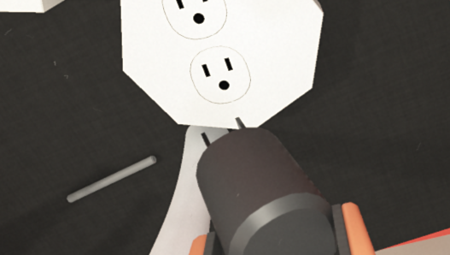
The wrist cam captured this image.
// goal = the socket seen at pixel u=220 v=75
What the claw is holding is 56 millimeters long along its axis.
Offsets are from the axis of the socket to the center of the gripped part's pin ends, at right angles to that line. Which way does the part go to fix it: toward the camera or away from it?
Away from the camera, 15.1 mm.
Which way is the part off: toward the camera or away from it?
Toward the camera, 15.1 mm.
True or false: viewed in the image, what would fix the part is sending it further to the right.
False
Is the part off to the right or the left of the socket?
It's off to the right.
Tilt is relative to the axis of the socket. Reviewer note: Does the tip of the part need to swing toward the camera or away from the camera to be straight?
The tip needs to swing 6.8° toward the camera.
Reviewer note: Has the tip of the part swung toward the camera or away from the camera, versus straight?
The tip has swung 6.8° away from the camera.
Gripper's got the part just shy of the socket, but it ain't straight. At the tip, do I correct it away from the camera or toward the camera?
Toward
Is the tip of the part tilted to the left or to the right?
The tip is tilted to the left.
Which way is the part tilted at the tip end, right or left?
Left
